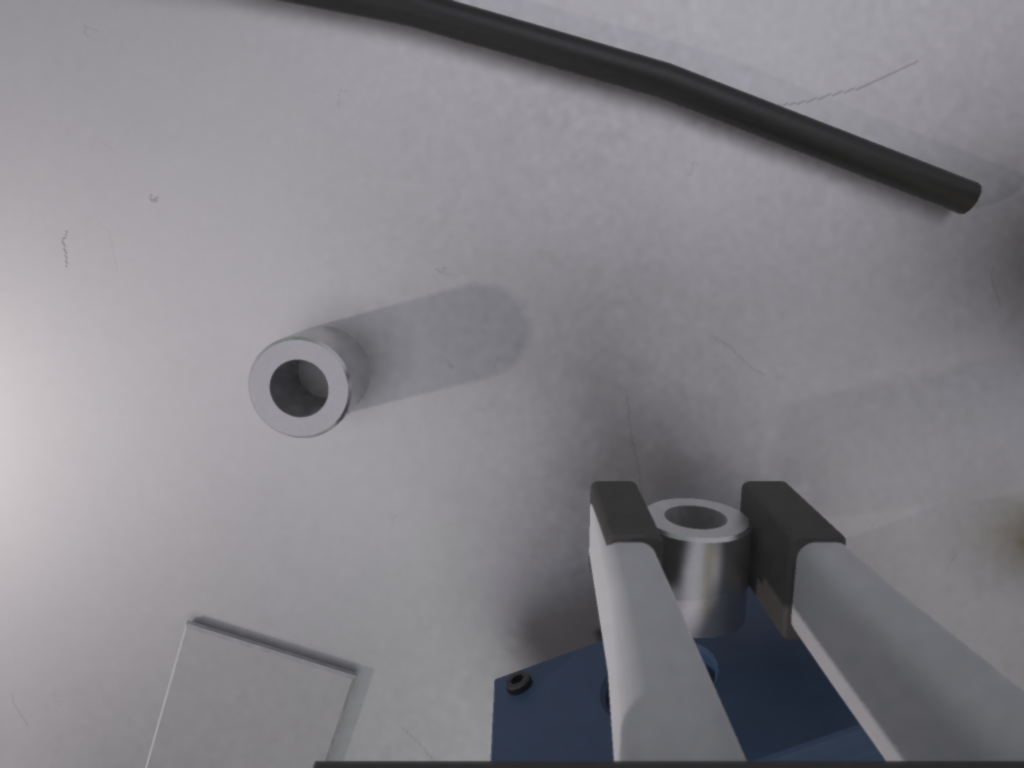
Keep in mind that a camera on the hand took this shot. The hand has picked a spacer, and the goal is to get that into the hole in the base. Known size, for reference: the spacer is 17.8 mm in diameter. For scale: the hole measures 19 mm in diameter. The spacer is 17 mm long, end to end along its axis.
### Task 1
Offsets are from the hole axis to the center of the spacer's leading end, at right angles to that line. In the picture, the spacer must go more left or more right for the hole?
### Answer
More left
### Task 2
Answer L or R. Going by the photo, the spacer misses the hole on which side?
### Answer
R
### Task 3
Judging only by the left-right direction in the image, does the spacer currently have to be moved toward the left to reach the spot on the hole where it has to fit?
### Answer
Yes
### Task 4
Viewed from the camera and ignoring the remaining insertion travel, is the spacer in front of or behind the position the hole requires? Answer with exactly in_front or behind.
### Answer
behind
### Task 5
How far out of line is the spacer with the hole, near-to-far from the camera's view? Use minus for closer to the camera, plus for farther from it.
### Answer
+3.9 mm
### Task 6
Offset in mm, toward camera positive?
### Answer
-3.9 mm
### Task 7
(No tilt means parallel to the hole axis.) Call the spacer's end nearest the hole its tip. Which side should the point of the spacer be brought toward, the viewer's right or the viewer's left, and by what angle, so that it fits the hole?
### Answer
The viewer's right, 22°
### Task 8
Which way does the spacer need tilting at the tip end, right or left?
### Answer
Right
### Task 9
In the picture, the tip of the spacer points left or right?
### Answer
left
